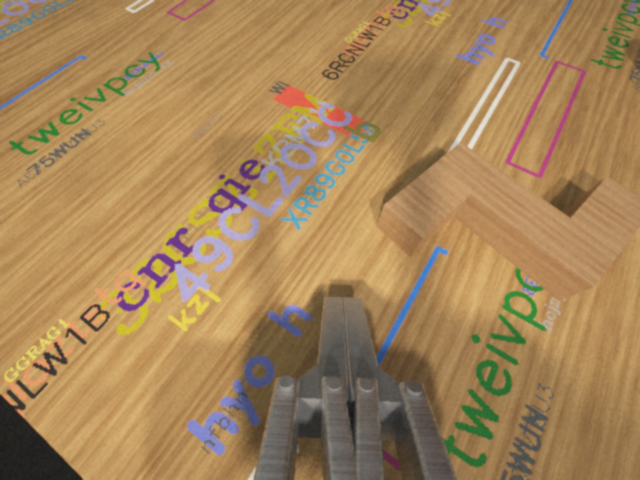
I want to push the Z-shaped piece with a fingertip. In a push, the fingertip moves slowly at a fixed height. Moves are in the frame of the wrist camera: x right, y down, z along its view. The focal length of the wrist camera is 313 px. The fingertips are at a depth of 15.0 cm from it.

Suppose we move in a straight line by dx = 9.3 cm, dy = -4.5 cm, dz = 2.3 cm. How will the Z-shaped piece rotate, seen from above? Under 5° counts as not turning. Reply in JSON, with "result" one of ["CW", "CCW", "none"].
{"result": "none"}

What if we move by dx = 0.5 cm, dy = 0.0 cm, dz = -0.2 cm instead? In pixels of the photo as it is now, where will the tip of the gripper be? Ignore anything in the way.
(353, 314)
